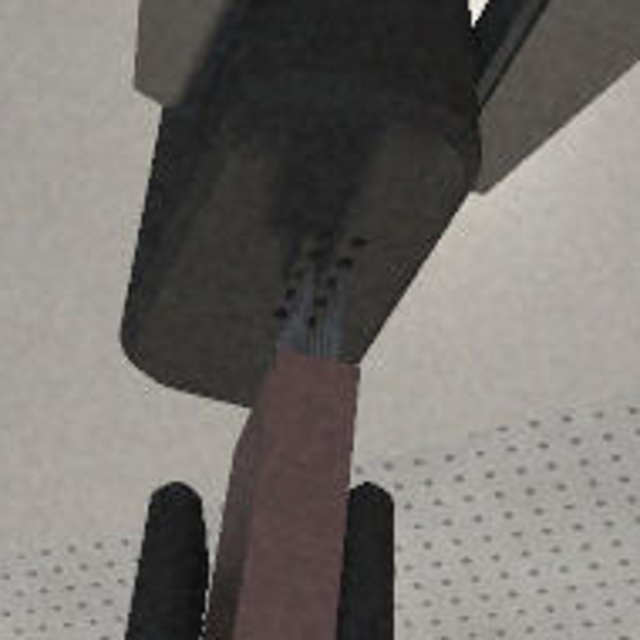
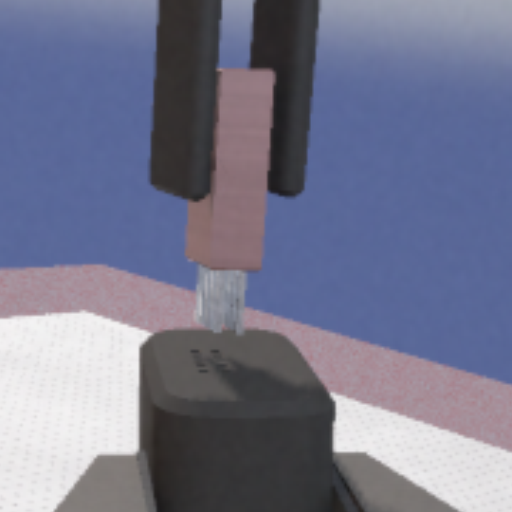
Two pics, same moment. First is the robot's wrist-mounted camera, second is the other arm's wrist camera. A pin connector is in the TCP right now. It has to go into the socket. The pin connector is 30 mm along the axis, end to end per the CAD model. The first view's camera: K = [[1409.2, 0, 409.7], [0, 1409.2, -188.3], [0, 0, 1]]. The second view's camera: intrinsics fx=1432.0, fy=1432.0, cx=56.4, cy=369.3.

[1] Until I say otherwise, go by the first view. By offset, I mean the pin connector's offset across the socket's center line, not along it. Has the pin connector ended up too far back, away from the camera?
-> No
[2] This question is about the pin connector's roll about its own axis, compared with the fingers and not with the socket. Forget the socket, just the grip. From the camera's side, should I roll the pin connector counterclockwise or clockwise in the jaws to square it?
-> counterclockwise
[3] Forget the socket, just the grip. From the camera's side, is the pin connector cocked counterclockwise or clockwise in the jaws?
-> clockwise
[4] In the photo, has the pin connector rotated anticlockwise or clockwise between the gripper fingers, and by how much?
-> It has rotated 18° clockwise between the fingers.
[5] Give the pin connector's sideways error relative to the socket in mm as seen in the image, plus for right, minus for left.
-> -0.7 mm
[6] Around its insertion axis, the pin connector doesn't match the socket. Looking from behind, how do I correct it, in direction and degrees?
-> Clockwise by 6°
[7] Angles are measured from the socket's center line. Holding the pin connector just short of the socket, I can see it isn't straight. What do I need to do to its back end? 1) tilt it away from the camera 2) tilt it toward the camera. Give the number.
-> 2
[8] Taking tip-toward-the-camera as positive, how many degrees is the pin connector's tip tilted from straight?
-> 3 degrees
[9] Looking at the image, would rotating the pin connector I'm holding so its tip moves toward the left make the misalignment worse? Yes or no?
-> No
